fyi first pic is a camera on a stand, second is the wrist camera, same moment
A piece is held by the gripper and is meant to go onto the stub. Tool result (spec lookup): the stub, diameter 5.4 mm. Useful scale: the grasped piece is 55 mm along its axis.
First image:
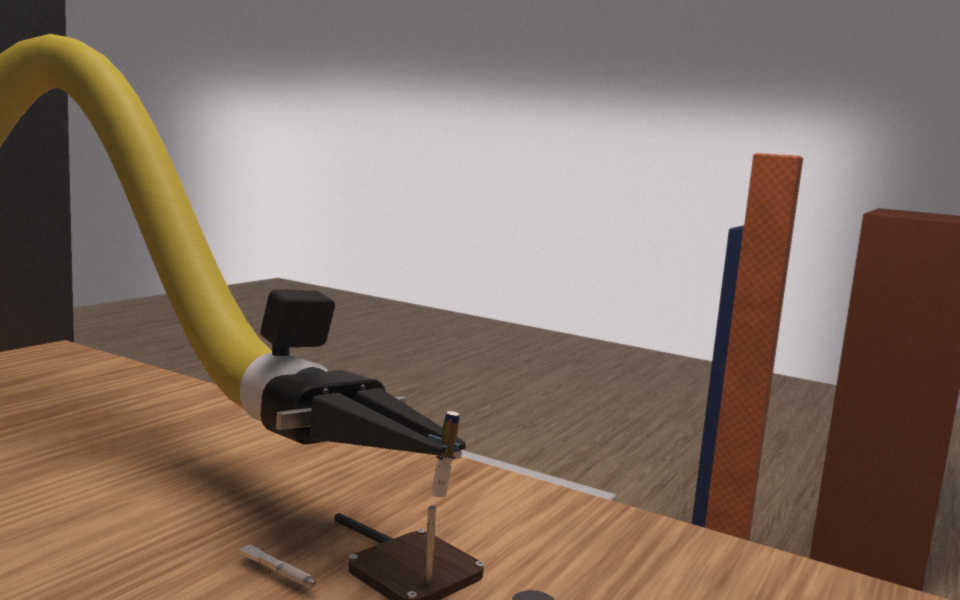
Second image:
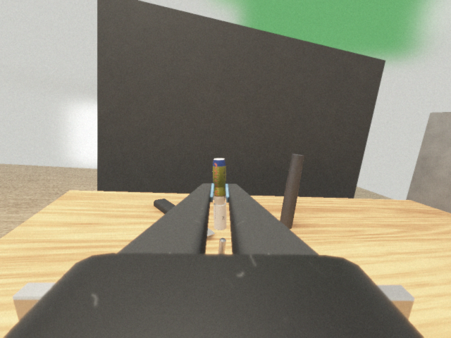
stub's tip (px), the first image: (432, 506)
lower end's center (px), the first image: (438, 494)
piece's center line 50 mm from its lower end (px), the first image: (451, 420)
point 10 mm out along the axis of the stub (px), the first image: (433, 491)
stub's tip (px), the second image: (223, 238)
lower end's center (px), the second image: (220, 227)
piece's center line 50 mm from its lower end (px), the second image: (219, 165)
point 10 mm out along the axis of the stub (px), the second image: (224, 227)
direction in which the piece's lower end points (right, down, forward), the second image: [0.01, 0.99, 0.16]
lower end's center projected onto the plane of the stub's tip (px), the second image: (219, 237)
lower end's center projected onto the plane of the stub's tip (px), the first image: (437, 506)
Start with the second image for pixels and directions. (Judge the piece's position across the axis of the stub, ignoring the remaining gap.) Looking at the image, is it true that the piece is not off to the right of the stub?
Yes
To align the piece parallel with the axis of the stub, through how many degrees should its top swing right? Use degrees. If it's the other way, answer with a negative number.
7
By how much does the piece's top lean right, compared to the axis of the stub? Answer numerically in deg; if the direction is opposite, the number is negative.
-7
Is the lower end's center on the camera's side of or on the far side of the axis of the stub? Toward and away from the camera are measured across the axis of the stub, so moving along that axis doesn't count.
far side
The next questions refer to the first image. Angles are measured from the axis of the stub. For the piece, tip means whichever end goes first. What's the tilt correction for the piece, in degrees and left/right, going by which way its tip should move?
6° right
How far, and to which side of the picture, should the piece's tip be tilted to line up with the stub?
6° to the right
